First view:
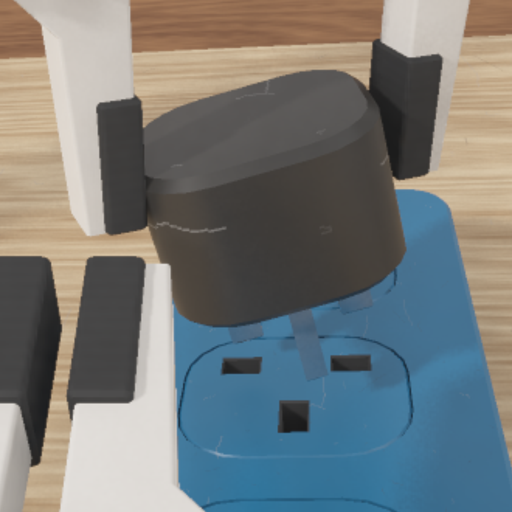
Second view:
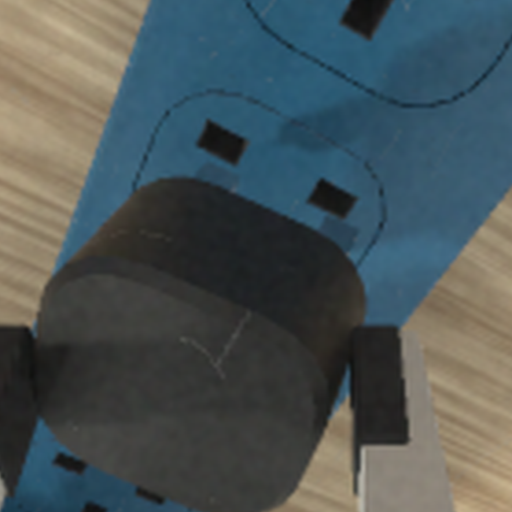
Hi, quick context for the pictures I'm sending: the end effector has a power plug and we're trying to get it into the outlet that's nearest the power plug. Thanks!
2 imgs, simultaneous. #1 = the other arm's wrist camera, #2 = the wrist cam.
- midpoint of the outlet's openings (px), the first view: (294, 392)
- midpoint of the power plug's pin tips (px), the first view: (308, 346)
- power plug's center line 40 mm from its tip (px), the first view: (256, 153)
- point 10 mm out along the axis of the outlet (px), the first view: (292, 349)
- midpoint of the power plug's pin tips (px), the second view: (265, 249)
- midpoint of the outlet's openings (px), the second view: (256, 212)
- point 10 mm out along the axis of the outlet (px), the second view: (249, 242)
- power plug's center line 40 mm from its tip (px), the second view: (184, 382)
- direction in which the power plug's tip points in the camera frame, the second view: [0.23, -0.60, 0.76]
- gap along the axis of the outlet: 10.3 mm
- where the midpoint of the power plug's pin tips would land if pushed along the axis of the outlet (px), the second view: (272, 217)
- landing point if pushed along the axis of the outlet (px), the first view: (310, 390)
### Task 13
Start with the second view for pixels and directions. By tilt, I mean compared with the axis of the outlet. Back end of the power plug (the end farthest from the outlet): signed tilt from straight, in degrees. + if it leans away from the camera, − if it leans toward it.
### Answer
-3°
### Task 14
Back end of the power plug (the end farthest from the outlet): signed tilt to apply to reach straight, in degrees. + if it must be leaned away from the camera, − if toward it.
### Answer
3°
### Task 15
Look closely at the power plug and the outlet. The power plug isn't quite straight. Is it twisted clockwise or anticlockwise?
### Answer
anticlockwise
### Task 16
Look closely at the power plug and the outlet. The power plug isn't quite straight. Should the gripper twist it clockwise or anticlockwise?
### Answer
clockwise
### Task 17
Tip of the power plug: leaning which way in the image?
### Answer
Right
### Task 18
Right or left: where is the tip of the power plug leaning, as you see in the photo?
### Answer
right
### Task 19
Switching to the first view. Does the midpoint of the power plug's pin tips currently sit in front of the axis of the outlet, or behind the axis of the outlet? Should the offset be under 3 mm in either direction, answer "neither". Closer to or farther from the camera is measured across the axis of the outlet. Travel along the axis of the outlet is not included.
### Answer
neither
